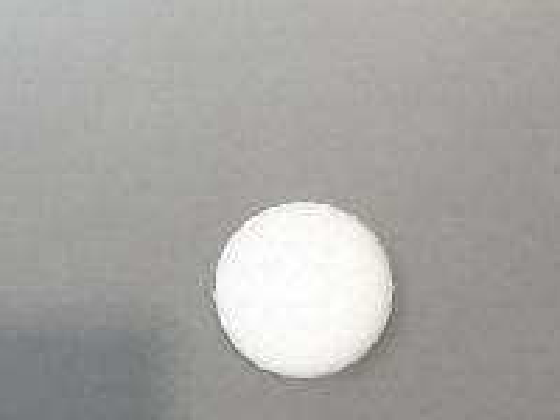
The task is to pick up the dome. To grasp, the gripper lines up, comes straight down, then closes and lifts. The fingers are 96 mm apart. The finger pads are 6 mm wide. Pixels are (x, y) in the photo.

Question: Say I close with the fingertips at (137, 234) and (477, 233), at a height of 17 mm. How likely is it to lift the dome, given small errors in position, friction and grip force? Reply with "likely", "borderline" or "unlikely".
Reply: unlikely
